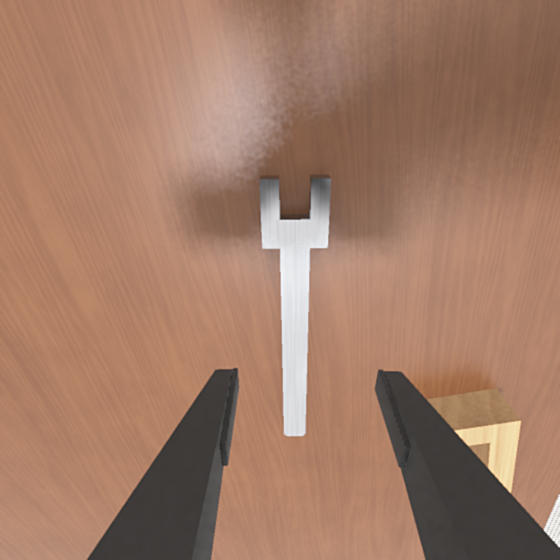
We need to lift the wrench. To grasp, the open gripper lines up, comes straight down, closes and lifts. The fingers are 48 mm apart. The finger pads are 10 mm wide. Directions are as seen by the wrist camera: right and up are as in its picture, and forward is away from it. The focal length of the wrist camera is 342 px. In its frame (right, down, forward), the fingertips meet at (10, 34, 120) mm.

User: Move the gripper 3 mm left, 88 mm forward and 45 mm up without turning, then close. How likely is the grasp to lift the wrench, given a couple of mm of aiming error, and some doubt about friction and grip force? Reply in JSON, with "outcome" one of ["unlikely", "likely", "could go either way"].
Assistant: {"outcome": "likely"}
